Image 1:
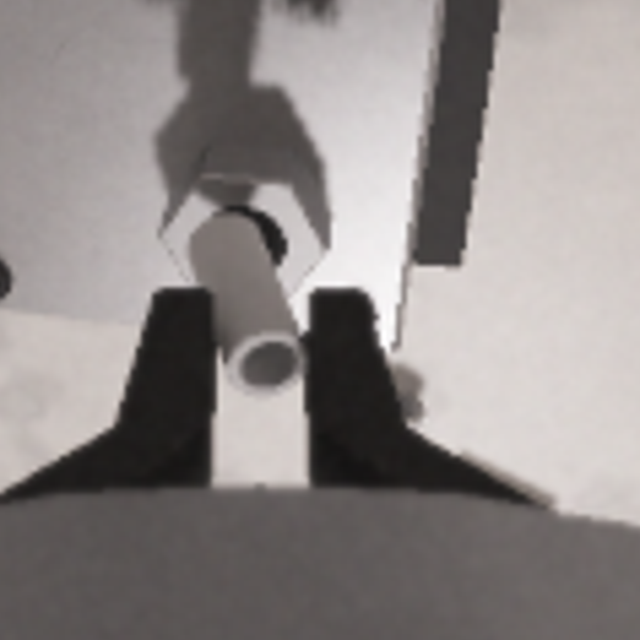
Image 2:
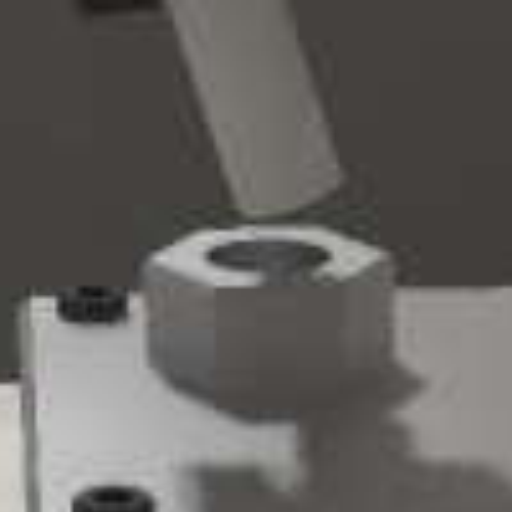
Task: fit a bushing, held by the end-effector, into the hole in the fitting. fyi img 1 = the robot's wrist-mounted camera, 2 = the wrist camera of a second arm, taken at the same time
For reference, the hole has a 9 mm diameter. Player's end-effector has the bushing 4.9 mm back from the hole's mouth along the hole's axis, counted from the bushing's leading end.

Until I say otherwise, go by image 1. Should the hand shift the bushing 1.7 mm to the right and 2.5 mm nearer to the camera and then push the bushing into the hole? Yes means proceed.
No. That move goes the wrong way. Tilt the bushing's rear end 18° to the left and 4° further from the camera, pivoting on its tip. Shift the bushing 1.7 mm to the right and 2.5 mm further from the camera. Then guide it straight in.
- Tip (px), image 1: (224, 246)
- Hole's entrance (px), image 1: (242, 244)
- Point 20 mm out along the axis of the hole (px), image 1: (217, 366)
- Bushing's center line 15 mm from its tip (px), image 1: (258, 336)
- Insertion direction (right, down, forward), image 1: [0.10, -0.52, 0.85]
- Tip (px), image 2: (290, 193)
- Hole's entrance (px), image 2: (268, 256)
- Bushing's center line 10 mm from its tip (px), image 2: (242, 48)
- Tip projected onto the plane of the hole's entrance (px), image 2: (291, 266)
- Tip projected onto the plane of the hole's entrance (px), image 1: (230, 219)
